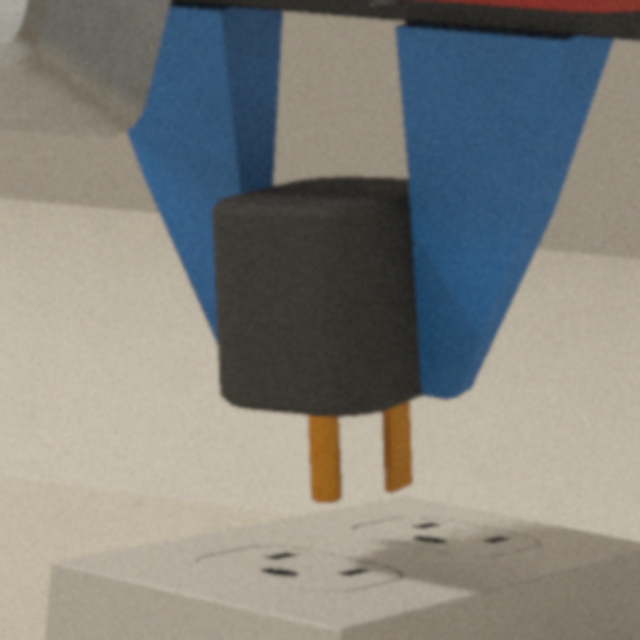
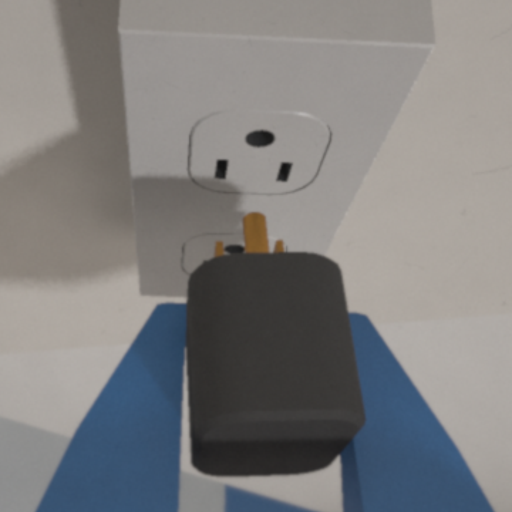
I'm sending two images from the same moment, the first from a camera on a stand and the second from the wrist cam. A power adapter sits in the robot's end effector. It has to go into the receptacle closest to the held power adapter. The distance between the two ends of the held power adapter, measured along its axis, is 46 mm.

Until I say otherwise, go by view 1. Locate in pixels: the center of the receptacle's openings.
(300, 567)
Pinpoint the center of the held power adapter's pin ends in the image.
(345, 492)
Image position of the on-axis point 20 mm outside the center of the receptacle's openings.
(311, 434)
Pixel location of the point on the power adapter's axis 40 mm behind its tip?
(336, 232)
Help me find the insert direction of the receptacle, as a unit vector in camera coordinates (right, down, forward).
[-0.08, 1.00, 0.03]
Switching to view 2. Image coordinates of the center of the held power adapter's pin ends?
(250, 233)
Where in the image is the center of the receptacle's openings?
(256, 156)
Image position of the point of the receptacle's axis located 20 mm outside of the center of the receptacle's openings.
(256, 250)
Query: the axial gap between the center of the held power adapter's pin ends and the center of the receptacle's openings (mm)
10 mm
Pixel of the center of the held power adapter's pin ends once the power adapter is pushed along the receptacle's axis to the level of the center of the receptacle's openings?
(250, 190)
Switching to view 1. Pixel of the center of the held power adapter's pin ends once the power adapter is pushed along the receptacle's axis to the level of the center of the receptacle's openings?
(340, 557)
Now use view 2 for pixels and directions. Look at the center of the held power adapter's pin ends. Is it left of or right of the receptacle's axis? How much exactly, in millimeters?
left, 1 mm
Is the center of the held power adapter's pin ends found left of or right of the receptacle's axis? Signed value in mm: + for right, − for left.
-1
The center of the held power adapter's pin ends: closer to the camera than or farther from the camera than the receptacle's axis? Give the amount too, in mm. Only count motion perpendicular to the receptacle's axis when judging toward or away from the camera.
farther, 13 mm
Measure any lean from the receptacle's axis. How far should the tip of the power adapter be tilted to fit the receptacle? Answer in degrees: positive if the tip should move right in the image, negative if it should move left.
+5°
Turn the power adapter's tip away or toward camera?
toward
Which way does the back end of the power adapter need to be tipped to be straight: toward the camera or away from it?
The back end needs to be tipped away from the camera.
